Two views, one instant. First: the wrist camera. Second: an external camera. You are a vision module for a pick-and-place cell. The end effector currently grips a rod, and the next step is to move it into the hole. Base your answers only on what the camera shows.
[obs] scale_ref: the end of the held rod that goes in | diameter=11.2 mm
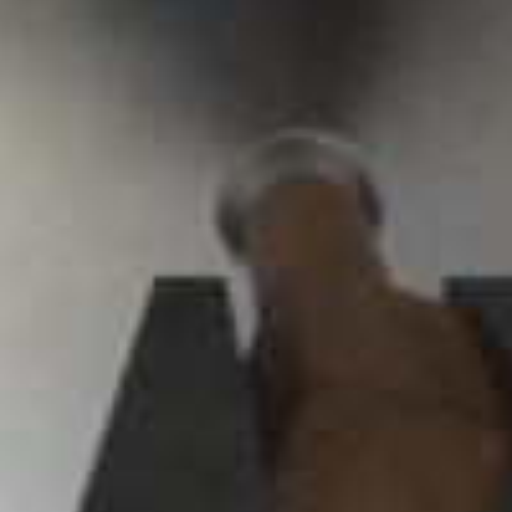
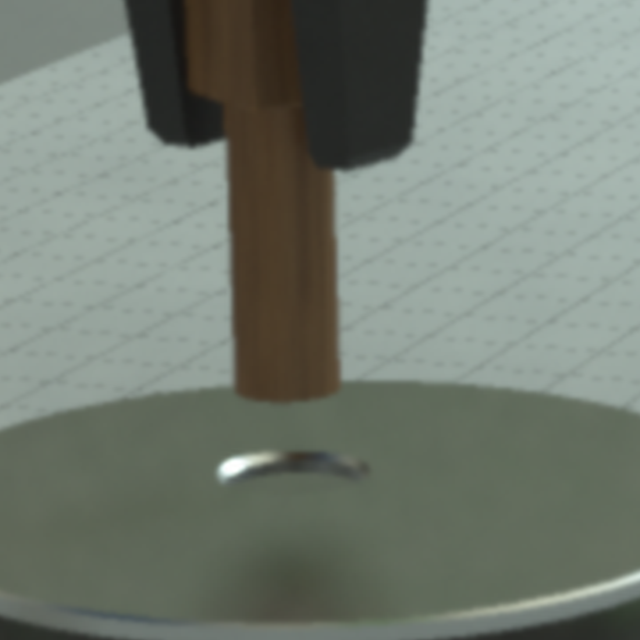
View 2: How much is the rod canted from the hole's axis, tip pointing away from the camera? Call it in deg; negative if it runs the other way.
0
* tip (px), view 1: [305, 232]
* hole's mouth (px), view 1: [300, 212]
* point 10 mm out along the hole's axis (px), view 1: [308, 245]
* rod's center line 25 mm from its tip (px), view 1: [331, 330]
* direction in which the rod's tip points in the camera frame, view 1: [0.00, -0.34, 0.94]
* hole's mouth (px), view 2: [294, 472]
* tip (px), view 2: [287, 388]
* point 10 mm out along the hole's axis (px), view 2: [291, 380]
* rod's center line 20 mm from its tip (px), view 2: [281, 201]
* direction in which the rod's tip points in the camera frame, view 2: [0.01, 0.97, 0.23]
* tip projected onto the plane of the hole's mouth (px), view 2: [289, 474]
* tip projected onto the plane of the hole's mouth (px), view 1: [297, 202]
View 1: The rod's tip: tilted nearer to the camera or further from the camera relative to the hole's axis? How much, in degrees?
0°
